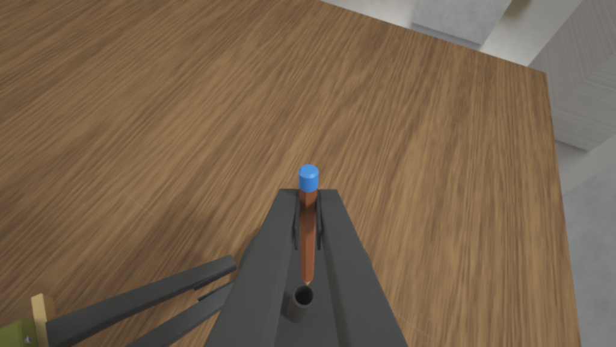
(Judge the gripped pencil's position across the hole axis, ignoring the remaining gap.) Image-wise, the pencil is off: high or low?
High
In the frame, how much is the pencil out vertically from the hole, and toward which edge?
3 mm, toward the top edge
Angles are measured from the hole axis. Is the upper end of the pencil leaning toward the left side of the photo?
Yes
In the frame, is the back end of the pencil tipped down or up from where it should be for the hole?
up
